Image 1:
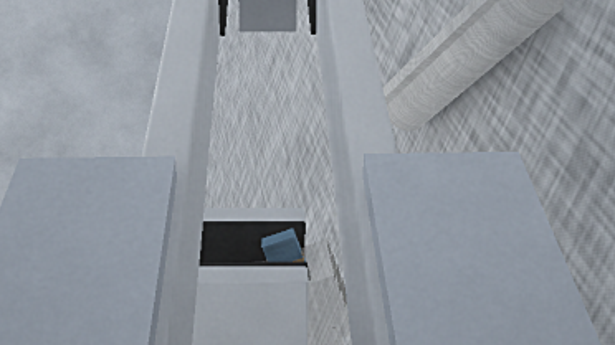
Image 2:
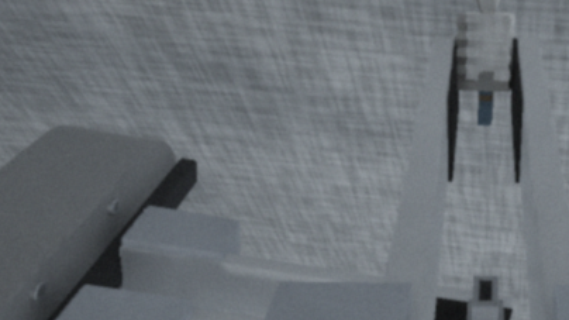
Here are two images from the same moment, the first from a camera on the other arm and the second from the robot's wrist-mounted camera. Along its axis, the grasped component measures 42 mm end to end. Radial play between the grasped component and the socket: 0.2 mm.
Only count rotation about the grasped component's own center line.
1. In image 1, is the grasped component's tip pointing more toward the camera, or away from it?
toward
